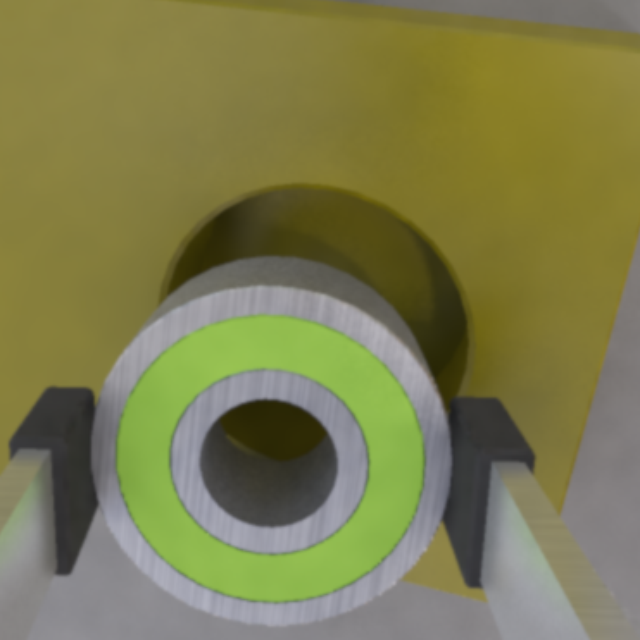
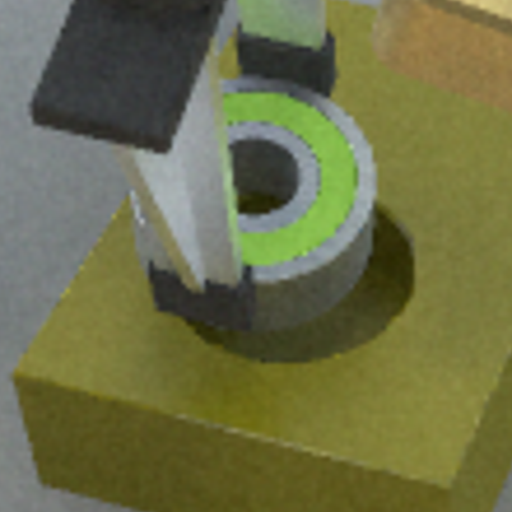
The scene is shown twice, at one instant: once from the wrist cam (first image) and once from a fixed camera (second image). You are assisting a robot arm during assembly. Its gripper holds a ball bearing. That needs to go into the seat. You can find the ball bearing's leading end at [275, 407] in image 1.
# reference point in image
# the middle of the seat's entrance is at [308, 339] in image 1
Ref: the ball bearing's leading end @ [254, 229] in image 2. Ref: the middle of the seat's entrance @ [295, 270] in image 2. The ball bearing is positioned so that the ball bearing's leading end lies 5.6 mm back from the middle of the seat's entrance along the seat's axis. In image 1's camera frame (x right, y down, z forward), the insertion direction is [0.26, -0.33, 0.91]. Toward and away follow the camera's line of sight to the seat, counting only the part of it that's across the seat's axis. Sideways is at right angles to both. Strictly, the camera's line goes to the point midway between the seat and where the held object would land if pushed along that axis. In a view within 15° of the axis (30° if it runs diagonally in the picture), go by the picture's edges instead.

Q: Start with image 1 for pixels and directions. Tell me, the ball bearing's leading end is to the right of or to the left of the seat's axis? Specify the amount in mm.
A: left, 0.1 mm
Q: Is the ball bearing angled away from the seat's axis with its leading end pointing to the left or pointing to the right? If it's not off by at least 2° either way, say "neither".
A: left
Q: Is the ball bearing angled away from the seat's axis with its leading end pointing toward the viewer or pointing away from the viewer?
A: away
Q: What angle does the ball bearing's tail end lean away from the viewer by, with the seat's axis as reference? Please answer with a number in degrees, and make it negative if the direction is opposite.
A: -12.1
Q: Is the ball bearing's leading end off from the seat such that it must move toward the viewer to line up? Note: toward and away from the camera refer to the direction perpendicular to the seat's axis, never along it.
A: yes
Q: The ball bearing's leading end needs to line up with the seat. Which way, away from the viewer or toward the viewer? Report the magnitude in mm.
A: toward, 9.7 mm
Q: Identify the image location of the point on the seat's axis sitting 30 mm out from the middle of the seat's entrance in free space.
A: [257, 446]
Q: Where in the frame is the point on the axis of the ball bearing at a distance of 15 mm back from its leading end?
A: [270, 449]
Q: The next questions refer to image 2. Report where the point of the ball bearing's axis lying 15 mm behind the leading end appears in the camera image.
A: [253, 188]
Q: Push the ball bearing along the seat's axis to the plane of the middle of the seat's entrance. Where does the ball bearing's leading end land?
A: [257, 249]
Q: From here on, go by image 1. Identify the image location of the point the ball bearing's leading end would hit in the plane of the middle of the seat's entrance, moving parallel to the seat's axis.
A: [283, 389]
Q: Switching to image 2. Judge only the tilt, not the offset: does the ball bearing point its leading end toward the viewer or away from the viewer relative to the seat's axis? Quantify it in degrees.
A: away, 13.3°
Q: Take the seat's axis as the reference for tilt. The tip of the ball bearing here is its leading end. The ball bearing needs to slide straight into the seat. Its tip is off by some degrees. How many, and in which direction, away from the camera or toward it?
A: 13.3 degrees, away from the camera.
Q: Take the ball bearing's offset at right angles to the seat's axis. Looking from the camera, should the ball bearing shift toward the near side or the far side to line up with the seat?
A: Near side
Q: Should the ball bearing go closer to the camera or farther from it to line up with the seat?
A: Closer
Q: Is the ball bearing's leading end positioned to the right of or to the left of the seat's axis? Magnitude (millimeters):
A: left, 6.8 mm
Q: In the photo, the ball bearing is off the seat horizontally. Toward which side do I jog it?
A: The right side
